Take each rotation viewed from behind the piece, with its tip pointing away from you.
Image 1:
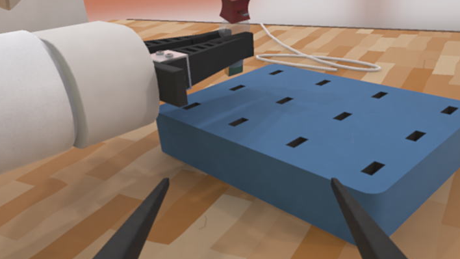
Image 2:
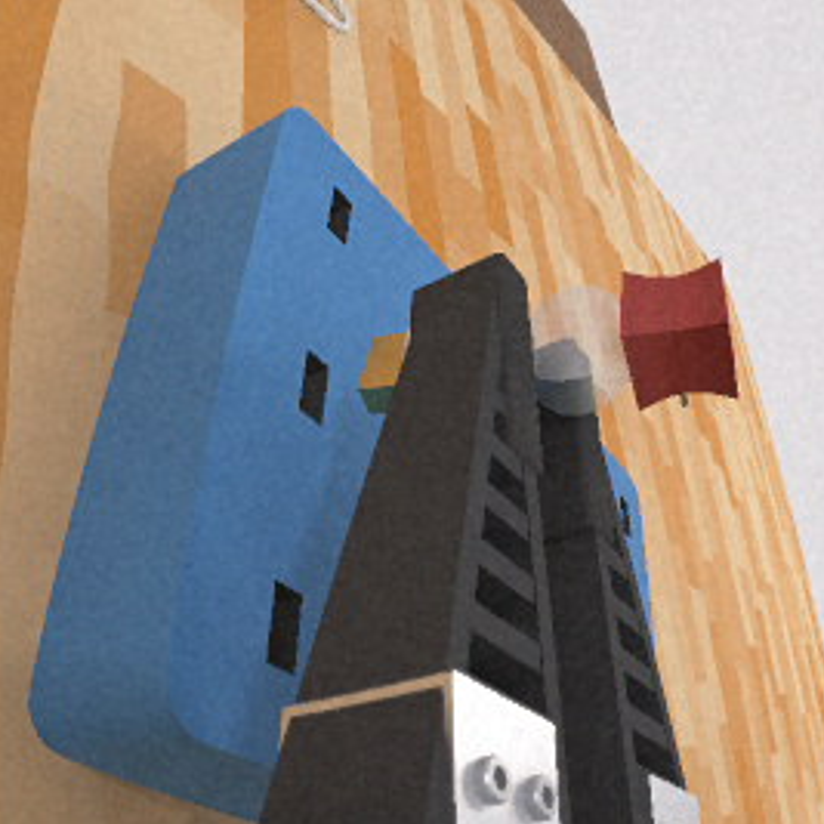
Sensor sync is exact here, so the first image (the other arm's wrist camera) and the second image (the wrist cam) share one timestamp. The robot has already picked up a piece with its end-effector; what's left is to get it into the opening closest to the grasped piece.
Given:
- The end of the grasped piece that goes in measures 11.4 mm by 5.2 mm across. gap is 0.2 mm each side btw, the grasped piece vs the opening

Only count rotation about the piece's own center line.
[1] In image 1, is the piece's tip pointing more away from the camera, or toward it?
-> away
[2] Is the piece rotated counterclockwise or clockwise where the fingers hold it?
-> clockwise
